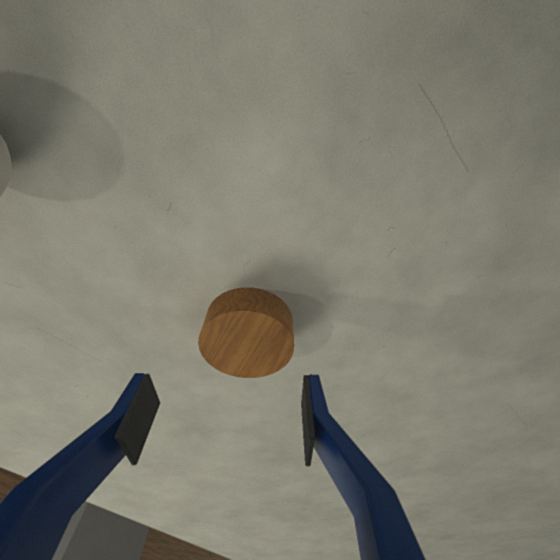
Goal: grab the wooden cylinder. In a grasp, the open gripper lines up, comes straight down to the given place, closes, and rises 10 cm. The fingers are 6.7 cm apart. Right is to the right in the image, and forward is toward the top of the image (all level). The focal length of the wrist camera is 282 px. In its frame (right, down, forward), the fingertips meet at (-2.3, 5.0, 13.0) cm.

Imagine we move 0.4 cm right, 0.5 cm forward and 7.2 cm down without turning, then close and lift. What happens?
It slips out as the fingers close.

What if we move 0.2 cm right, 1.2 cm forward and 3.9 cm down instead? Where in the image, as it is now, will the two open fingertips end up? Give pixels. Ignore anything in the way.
(179, 312) and (301, 313)

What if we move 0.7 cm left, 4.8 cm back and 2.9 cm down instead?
(180, 395) and (285, 396)

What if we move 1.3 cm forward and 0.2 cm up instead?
(146, 373) and (303, 374)

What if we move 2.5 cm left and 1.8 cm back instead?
(114, 409) and (250, 410)

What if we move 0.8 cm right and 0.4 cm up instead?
(170, 396) and (320, 397)

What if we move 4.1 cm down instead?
(181, 326) and (297, 327)

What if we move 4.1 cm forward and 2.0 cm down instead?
(149, 289) and (303, 290)

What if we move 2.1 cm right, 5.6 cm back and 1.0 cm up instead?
(213, 468) and (336, 469)
